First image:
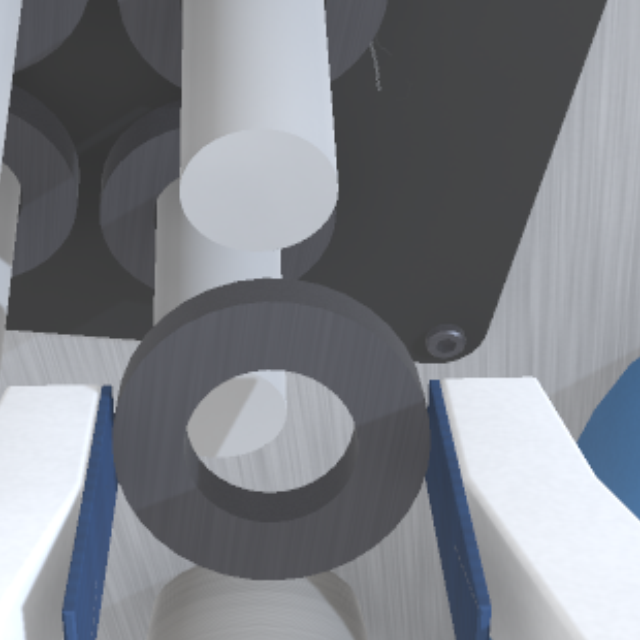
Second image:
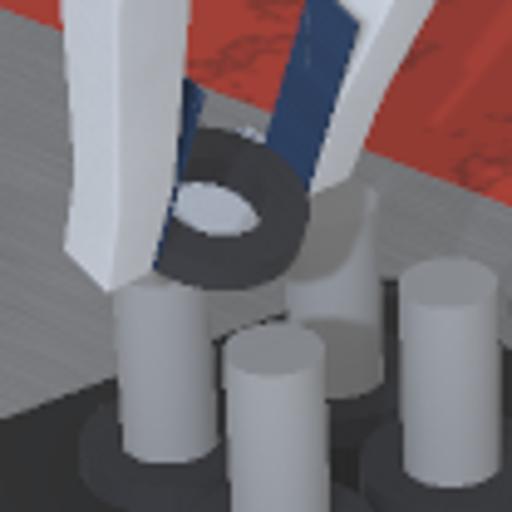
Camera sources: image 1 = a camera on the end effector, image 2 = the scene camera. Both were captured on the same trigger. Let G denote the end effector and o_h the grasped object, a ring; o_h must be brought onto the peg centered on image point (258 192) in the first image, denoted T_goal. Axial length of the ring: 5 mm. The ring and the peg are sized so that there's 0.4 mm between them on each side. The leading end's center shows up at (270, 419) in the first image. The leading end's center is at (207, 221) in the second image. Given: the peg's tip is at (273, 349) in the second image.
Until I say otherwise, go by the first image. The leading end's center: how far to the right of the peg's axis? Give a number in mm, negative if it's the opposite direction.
0
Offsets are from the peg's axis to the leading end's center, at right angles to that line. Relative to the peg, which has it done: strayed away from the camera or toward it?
away
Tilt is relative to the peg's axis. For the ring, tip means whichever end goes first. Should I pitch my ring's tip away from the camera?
No.
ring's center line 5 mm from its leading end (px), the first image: (270, 446)
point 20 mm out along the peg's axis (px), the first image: (263, 351)
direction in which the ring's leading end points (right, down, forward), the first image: [0.02, -0.51, 0.86]
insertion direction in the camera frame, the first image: [0.00, -0.78, 0.62]
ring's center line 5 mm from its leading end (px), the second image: (214, 197)
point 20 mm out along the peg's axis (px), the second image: (267, 230)
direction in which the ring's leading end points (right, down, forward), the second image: [-0.15, 0.69, 0.71]
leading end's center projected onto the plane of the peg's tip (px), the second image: (212, 319)
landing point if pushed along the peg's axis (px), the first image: (266, 291)
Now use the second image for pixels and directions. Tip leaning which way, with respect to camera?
Away from the camera.
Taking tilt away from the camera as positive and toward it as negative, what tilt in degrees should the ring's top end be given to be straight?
+16°
